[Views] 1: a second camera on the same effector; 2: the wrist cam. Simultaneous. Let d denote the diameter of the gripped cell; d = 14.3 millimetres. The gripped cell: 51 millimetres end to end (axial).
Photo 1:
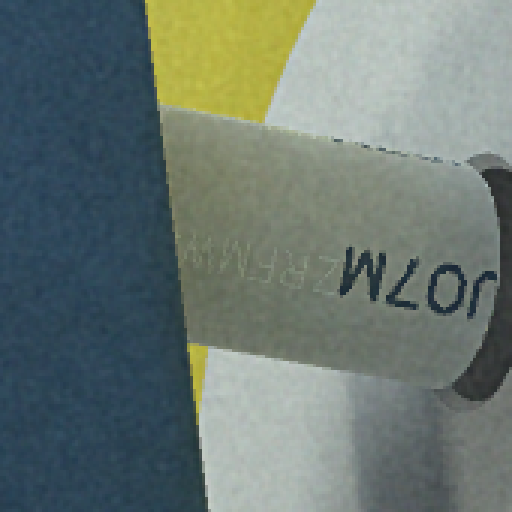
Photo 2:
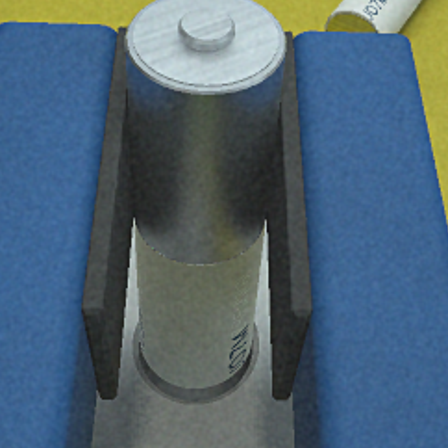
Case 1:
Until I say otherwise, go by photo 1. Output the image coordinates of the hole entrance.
(469, 279)
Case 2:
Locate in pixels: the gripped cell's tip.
(451, 274)
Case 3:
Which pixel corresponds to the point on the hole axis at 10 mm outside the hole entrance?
(318, 252)
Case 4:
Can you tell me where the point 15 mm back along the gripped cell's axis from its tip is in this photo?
(223, 231)
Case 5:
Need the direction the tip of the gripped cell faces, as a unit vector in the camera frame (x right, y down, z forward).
[0.98, 0.19, 0.07]
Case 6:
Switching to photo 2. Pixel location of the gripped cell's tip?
(196, 336)
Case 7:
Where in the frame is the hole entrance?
(196, 342)
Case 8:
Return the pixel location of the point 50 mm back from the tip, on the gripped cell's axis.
(206, 35)
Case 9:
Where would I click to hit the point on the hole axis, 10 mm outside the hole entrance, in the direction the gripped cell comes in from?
(197, 298)
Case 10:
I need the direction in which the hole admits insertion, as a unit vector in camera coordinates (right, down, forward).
[-0.06, 0.75, 0.65]
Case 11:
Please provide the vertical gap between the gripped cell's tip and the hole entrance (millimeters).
1 mm
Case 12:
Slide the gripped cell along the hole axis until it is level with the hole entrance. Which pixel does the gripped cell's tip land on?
(196, 341)
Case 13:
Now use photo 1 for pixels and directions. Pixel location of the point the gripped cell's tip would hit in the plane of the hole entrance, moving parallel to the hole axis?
(469, 277)
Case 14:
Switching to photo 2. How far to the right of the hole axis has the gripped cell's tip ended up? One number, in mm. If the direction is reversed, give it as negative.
0
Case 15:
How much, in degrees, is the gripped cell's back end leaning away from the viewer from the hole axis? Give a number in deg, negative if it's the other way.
0
